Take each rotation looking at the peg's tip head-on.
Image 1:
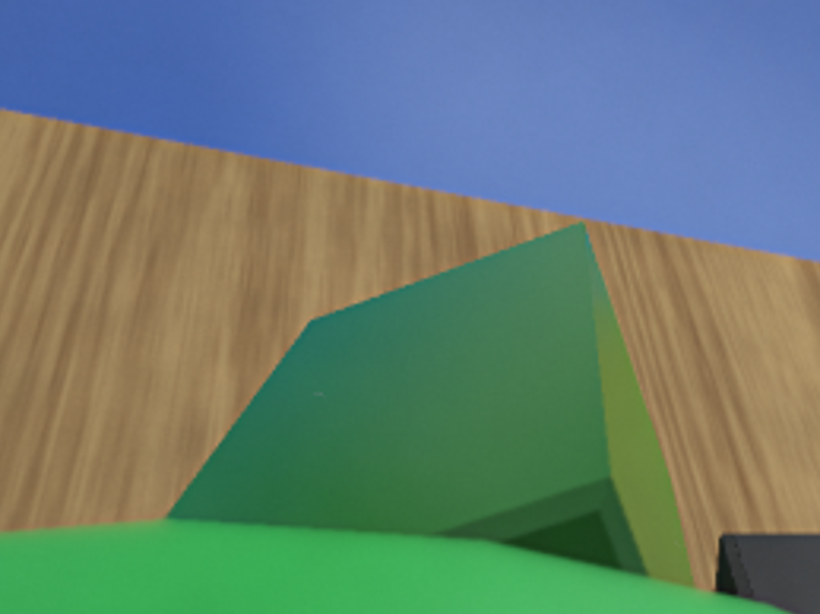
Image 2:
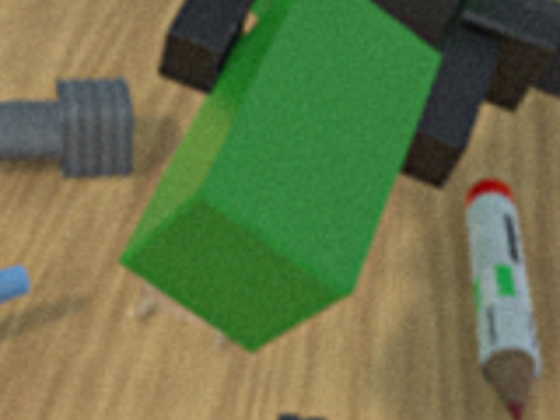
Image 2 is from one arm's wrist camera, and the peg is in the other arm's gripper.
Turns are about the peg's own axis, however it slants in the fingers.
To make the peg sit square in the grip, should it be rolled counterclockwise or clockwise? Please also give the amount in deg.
20° counterclockwise
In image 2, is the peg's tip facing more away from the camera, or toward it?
Toward
